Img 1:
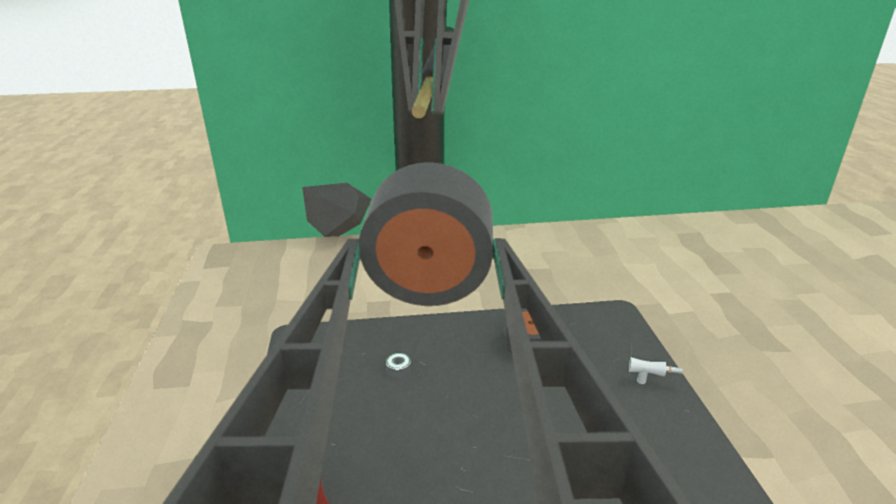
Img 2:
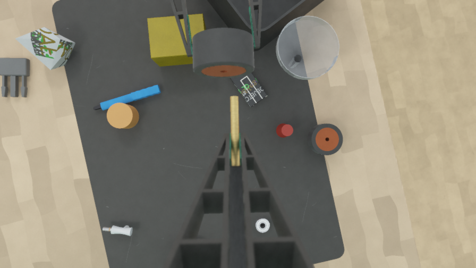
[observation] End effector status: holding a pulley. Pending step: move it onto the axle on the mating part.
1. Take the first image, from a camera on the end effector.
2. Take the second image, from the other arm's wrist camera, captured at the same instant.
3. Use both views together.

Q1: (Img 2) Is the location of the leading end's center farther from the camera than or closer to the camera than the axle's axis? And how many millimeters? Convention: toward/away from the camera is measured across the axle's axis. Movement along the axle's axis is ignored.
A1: farther, 28.4 mm
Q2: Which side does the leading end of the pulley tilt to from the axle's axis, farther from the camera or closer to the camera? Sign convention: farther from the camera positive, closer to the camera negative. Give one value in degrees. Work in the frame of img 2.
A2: -2
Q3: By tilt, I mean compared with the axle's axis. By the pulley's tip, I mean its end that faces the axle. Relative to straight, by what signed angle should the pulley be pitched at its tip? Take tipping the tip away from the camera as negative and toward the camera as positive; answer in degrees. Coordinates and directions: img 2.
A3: -2°
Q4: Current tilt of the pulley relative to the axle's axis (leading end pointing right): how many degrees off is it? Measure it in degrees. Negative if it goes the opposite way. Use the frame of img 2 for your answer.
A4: 1
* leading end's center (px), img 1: [431, 218]
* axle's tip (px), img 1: [418, 111]
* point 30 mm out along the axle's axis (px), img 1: [406, 143]
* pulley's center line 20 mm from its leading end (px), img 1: [425, 251]
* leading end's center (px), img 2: [223, 71]
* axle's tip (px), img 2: [234, 96]
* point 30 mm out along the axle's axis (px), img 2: [233, 41]
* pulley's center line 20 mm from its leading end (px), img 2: [222, 40]
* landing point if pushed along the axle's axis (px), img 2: [224, 102]
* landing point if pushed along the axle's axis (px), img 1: [437, 192]
